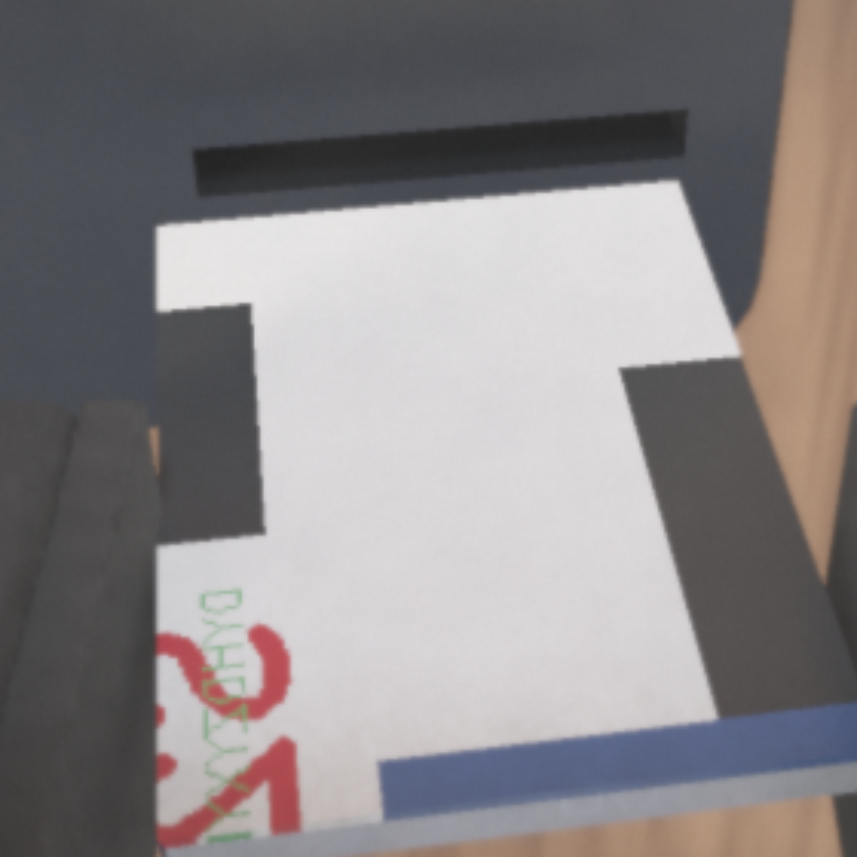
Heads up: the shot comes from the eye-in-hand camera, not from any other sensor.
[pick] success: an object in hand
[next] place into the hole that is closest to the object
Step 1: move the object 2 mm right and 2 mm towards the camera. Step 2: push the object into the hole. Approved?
No. That move goes the wrong way. Shift the object 2 mm right and 2 mm away from the camera. Then push it straight in.
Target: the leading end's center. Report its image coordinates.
(422, 218)
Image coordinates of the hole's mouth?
(444, 153)
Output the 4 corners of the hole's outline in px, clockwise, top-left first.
(191, 148), (688, 108), (684, 157), (197, 197)
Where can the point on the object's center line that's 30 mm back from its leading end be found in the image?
(520, 766)
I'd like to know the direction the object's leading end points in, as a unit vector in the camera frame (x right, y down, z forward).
[-0.14, -0.61, 0.78]
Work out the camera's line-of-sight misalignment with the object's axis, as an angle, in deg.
39°
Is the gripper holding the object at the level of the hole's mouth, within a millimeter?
no
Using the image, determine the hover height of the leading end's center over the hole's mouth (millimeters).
8 mm
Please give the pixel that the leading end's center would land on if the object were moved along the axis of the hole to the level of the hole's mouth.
(405, 123)
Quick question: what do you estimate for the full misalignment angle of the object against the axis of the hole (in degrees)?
0°
